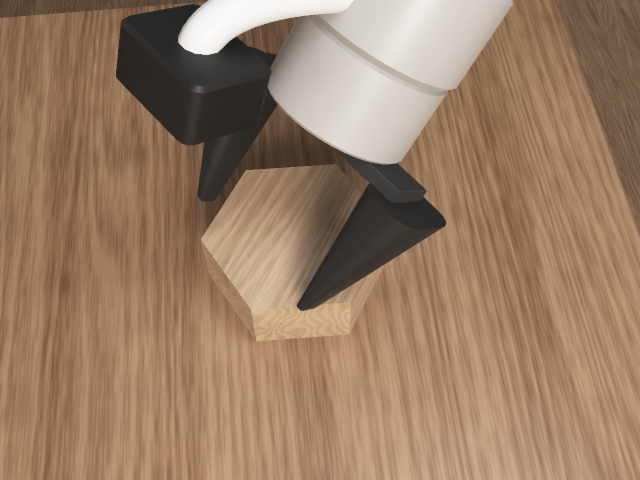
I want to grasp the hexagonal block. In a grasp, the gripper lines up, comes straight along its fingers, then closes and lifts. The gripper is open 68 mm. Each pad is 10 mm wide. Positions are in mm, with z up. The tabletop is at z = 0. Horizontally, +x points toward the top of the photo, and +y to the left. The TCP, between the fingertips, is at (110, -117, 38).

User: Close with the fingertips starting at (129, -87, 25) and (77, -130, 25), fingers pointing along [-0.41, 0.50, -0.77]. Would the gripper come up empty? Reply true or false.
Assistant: true
